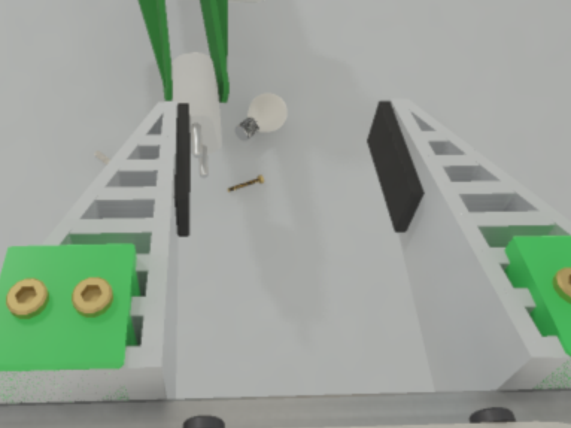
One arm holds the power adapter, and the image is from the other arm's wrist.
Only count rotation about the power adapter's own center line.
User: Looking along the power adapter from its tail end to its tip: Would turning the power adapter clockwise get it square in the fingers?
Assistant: No

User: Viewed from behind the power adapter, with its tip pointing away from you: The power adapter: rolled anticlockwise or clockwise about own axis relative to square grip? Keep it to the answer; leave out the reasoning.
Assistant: Clockwise

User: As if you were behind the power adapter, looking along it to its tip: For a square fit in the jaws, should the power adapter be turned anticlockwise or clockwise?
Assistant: Anticlockwise
